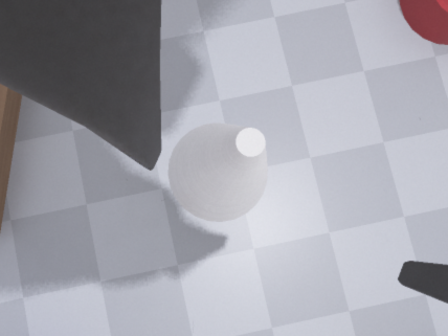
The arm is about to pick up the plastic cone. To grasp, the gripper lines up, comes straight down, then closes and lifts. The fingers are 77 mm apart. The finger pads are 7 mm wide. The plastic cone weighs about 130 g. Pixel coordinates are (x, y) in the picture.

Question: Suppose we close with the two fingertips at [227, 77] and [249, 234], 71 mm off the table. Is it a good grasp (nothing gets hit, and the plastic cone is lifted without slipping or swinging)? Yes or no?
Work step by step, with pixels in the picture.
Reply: Way in: clear.
The fingers overlap it by 29 mm from their tips.
Width at the pads: 27 mm
Once gripped, the pads press on it about 15° from head-on.
Weight: about 130 g
Center of mass: [224, 165], 1 mm horizontally from the middle of where it's gripped
The pads can hold that.
Answer: Yes
